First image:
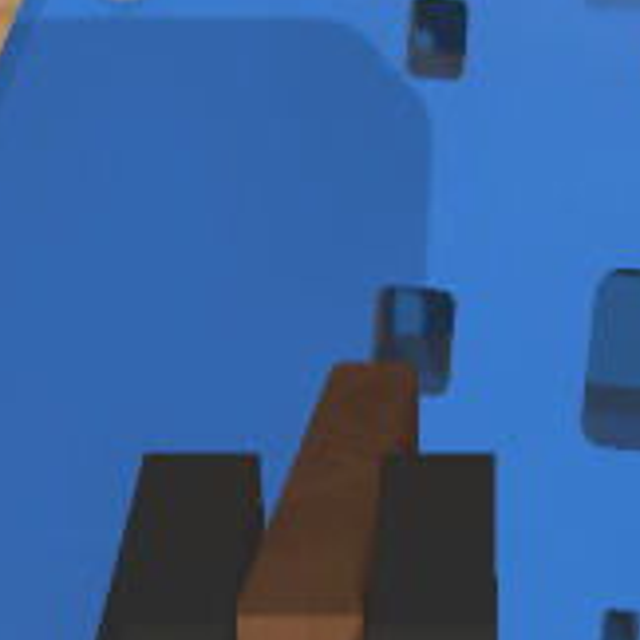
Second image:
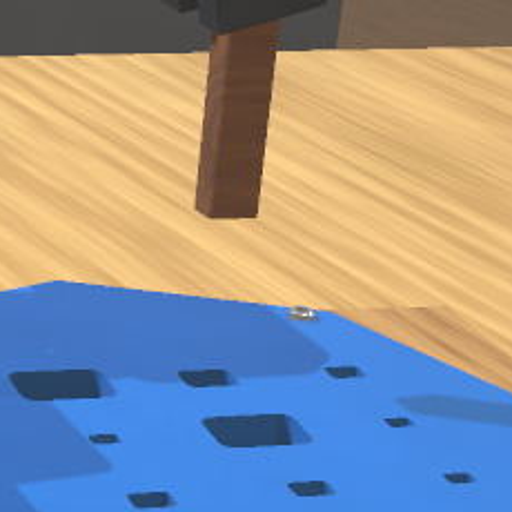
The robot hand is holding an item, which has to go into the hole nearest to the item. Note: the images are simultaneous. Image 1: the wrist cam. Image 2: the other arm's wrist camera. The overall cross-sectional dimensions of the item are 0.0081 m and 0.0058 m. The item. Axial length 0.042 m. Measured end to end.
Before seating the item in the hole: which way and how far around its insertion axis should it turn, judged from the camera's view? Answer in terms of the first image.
clockwise 5°
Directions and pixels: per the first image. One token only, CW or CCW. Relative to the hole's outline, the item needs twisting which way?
CW
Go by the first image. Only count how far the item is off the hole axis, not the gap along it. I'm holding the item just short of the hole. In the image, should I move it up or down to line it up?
down
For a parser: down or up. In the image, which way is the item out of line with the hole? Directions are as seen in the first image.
up
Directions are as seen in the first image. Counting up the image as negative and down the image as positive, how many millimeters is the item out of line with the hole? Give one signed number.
-1 mm
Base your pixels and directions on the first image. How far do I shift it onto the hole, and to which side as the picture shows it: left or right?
2 mm to the right
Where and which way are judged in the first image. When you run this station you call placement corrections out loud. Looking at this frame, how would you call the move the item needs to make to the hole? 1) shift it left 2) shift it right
2
